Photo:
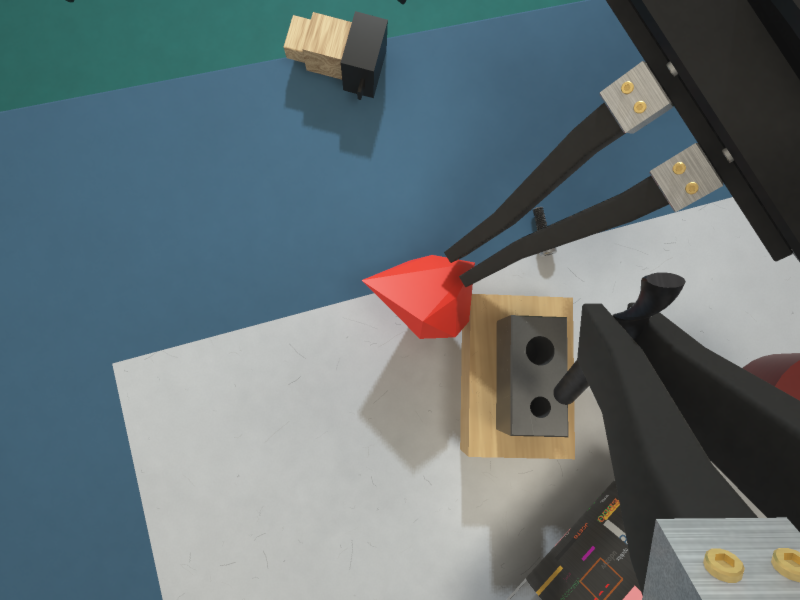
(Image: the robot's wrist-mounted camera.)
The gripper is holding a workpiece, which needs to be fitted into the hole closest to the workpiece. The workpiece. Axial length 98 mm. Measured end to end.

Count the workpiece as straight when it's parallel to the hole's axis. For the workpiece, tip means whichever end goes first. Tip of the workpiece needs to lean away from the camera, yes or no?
No

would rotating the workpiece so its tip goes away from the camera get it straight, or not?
no
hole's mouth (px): (540, 407)
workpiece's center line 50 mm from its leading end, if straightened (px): (623, 400)
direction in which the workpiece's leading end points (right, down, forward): [0.03, 0.42, 0.90]
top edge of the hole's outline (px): (541, 396)
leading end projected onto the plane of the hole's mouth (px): (548, 392)
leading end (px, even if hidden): (564, 394)

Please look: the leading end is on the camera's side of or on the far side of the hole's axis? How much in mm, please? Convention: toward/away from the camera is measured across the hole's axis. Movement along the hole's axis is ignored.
far side, 2.5 mm
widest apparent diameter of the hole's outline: 22 px
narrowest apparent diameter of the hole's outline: 21 px

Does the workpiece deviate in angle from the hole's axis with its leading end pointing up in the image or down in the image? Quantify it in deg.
down, 16 deg

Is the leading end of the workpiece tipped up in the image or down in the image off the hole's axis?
down
